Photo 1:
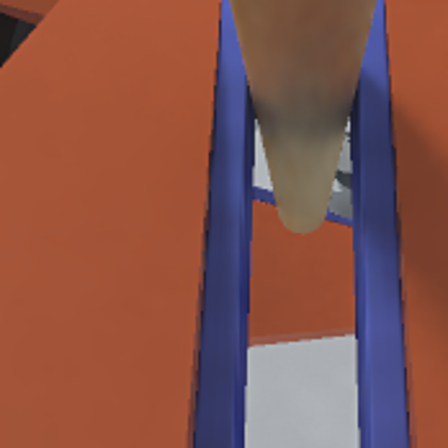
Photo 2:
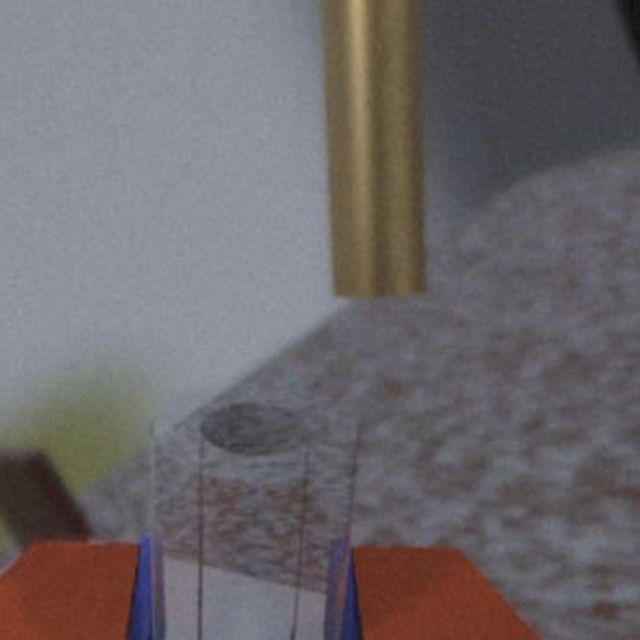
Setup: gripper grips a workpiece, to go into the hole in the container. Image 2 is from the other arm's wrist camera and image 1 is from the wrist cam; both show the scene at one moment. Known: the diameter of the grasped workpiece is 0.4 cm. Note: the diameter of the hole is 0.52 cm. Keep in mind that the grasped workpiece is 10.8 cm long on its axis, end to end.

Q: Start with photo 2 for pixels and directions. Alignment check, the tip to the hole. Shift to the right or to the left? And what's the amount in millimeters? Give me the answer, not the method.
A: 5.1 mm left
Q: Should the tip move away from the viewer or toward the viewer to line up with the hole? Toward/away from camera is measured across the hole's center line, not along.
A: away
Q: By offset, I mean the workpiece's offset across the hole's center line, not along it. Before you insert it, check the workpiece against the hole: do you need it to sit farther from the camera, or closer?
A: Farther
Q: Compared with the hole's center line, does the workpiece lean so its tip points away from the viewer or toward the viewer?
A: toward
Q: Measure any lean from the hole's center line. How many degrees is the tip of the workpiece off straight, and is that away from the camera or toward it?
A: 17°, toward the camera
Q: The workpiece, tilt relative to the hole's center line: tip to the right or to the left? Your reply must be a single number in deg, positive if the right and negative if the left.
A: 7
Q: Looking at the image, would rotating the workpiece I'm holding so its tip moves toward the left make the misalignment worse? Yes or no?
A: No
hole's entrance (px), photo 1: (358, 159)
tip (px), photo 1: (302, 208)
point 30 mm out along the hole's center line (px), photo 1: (238, 125)
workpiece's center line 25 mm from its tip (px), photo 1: (302, 183)
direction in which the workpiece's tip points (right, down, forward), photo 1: [0.00, 0.26, 0.96]
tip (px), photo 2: (379, 293)
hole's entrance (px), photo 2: (255, 428)
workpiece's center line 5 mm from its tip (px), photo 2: (375, 172)
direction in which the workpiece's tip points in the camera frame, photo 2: [0.06, 0.97, 0.24]
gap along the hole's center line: 7.6 mm
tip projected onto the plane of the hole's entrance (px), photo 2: (362, 446)
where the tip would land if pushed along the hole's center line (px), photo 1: (329, 213)
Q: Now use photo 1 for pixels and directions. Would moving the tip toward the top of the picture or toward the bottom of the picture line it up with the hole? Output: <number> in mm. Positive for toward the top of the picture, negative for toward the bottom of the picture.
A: 4.9
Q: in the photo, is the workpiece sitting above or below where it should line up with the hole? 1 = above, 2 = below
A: 2
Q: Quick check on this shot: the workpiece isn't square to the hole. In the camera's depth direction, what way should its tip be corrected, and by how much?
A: Toward the camera, 17°
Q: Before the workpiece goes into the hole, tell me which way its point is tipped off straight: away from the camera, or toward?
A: Away
